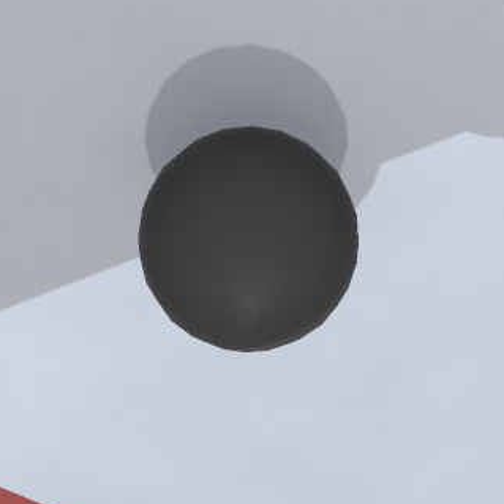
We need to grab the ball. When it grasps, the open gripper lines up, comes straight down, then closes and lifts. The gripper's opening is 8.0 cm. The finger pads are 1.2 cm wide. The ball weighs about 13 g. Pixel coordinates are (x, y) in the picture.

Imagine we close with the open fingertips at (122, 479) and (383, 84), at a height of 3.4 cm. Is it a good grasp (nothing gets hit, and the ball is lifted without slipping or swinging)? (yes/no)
no
